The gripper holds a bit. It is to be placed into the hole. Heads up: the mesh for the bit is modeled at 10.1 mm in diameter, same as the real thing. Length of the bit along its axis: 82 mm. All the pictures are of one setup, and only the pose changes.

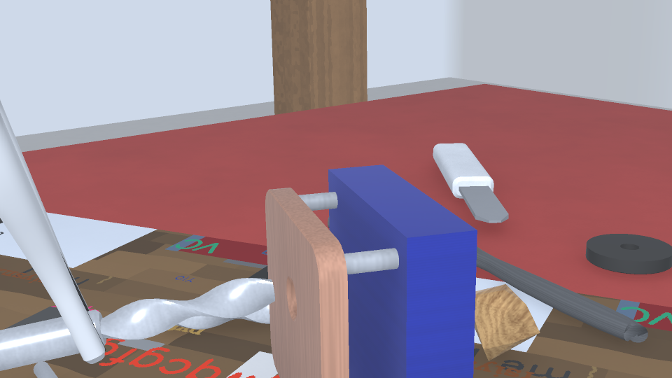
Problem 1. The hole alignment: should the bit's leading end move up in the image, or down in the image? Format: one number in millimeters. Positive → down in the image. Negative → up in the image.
2.7
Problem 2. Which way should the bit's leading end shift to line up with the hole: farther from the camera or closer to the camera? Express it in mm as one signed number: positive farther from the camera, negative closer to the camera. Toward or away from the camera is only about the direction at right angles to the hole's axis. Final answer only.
1.0
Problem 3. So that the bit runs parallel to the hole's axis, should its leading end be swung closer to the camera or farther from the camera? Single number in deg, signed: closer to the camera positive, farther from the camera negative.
-7
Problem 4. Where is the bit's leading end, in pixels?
(273, 290)
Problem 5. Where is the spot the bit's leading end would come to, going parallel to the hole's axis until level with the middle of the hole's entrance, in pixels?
(291, 288)
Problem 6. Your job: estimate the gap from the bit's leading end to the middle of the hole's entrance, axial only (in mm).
4.9 mm

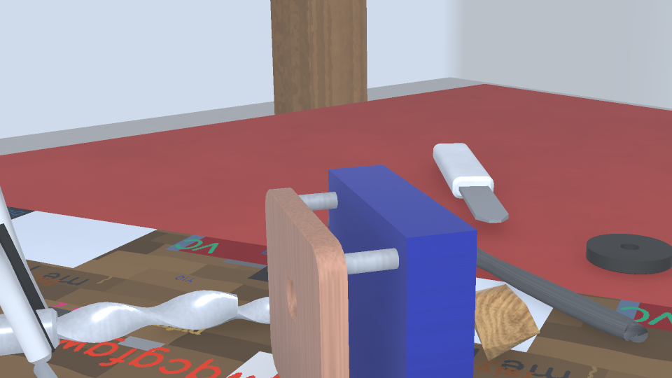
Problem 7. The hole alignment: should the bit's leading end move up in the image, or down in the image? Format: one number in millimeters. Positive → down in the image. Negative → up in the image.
0.0
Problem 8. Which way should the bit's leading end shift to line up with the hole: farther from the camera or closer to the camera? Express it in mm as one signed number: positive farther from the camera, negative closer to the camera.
0.0
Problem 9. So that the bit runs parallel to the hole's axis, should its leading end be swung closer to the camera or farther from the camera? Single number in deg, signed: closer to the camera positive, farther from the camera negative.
0
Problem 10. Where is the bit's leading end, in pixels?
(236, 305)
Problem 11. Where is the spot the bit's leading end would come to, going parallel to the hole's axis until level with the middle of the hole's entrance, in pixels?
(291, 298)
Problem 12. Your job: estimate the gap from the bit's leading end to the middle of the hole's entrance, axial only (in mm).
15.1 mm

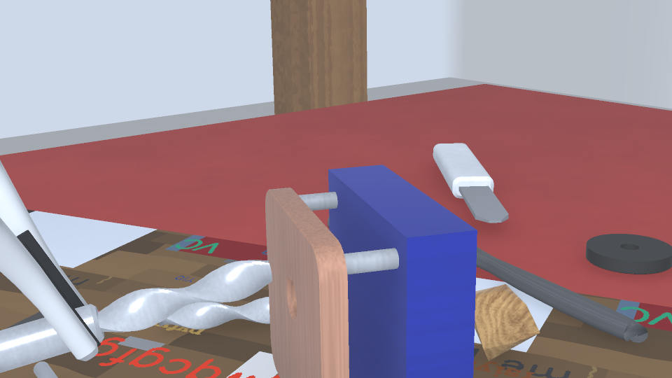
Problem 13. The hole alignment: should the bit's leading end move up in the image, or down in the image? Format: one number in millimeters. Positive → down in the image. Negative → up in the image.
7.9
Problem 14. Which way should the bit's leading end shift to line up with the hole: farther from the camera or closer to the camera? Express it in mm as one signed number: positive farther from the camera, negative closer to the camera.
2.9
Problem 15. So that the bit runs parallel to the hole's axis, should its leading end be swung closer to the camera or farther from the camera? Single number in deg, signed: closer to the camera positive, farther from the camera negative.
-4
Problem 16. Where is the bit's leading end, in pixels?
(269, 271)
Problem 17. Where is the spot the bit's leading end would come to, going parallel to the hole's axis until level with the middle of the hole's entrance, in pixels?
(290, 268)
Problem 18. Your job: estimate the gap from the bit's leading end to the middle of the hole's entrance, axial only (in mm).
5.6 mm

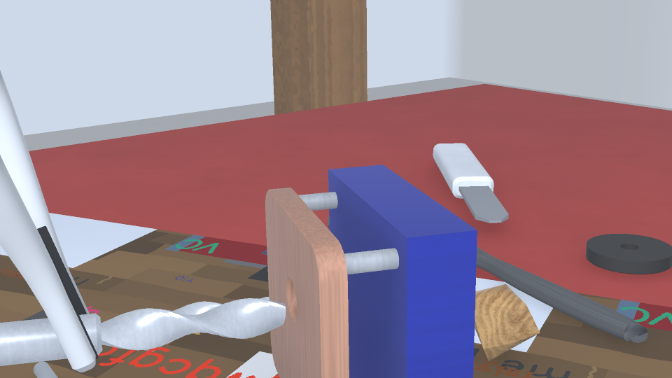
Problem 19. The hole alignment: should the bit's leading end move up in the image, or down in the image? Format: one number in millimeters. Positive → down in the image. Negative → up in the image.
-3.9
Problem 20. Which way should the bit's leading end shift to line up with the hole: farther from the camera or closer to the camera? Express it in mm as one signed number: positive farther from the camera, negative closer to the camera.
9.0
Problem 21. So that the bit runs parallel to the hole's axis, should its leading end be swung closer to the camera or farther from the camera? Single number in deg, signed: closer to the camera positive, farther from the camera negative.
0
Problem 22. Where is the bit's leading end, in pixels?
(282, 314)
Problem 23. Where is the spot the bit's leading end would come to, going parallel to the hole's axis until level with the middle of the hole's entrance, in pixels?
(300, 312)
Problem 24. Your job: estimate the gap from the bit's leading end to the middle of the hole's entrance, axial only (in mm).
4.6 mm

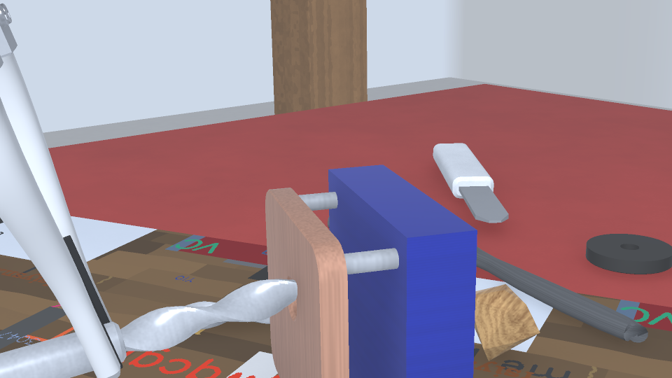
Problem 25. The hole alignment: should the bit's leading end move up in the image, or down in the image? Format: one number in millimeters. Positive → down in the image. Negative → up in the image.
2.0
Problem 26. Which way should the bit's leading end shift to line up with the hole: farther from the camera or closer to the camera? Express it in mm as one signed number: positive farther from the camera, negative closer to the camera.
6.5
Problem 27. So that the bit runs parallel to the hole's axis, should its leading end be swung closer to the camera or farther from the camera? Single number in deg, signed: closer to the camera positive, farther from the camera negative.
4
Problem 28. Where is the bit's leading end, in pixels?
(293, 290)
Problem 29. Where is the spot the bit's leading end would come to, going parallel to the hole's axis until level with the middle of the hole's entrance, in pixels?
(295, 290)
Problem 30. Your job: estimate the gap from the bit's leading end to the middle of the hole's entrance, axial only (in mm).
0.5 mm

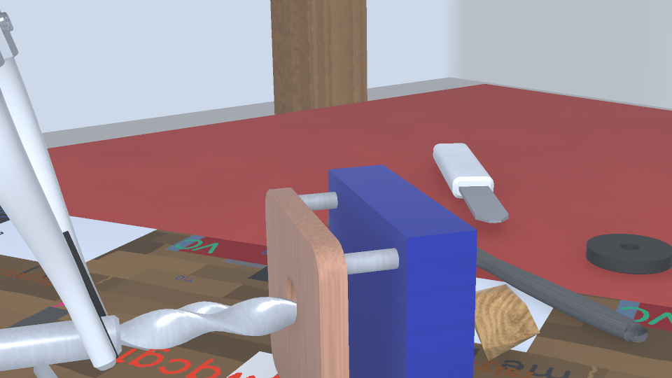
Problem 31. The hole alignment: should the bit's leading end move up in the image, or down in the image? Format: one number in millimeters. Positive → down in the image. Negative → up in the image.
-3.7
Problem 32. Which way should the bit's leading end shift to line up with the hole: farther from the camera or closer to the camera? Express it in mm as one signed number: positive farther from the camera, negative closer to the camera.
1.8
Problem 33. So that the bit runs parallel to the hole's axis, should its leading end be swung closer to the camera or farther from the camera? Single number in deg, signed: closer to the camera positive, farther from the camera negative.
0
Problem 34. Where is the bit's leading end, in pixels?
(293, 312)
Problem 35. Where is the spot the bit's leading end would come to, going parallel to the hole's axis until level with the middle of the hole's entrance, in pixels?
(294, 312)
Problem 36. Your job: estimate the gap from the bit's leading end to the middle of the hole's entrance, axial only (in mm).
0.2 mm
